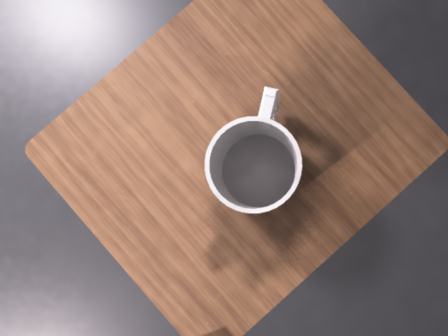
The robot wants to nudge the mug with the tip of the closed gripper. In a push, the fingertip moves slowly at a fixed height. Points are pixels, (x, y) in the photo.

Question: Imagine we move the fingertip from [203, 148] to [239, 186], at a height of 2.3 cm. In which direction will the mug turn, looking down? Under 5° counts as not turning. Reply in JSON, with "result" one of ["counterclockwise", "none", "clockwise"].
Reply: {"result": "counterclockwise"}
